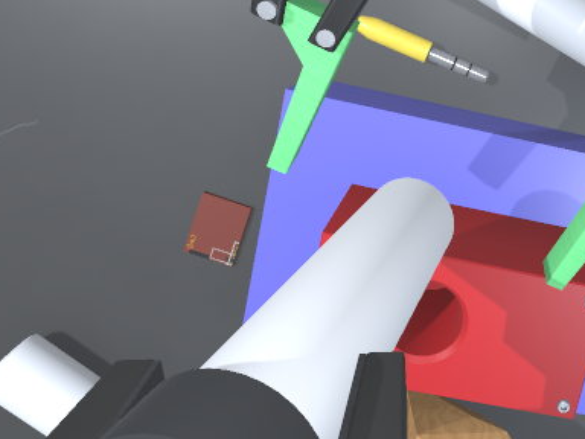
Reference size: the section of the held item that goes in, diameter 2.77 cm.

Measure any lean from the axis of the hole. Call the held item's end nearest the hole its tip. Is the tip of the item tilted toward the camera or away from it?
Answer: toward
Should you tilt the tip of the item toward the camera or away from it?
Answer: away
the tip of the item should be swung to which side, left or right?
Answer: left
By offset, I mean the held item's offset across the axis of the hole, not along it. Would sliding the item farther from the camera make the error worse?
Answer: No
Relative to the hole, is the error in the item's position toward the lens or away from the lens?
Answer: Toward the lens
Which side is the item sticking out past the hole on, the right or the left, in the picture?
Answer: left
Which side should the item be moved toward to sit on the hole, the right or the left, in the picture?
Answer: right
